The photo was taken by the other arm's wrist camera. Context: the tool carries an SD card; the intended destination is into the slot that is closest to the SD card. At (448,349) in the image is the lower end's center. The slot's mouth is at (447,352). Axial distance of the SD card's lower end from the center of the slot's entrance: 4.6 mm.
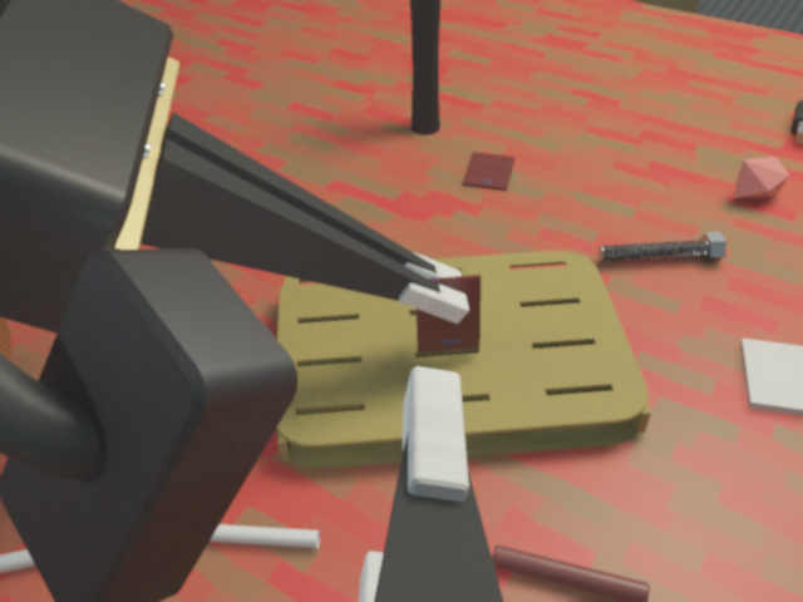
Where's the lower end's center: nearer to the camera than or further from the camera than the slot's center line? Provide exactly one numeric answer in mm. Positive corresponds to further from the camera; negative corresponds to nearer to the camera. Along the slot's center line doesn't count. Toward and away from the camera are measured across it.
-3
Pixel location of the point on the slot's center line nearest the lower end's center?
(447,344)
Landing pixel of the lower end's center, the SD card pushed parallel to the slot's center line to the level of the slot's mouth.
(448,357)
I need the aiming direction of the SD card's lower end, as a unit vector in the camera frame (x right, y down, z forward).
[0.04, 0.84, 0.54]
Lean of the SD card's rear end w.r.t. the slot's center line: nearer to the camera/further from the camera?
further
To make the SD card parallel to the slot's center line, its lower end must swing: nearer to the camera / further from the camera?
further
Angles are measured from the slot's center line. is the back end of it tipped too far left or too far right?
left
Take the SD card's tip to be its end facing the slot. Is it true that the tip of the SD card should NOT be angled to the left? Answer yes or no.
no
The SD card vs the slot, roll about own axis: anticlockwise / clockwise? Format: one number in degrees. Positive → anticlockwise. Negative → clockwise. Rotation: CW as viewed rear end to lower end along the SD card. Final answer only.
1
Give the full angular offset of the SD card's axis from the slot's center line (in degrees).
9°
